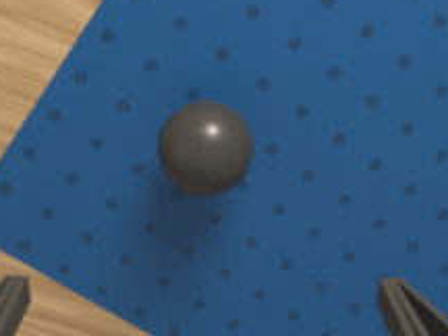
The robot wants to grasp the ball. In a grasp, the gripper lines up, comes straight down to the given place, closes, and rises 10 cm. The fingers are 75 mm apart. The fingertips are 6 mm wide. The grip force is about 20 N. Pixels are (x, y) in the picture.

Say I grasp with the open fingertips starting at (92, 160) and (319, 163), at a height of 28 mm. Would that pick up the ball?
No.
